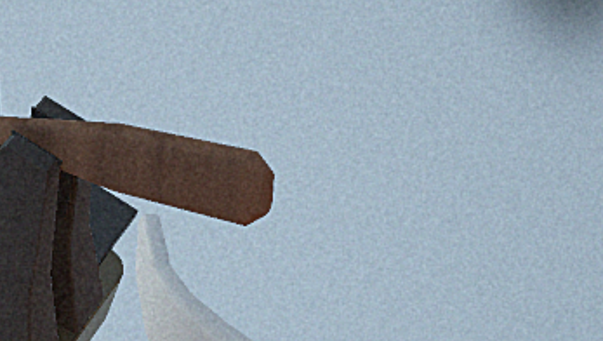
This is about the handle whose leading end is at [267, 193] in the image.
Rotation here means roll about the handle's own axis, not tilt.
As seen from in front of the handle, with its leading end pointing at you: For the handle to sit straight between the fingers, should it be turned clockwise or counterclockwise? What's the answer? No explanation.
counterclockwise
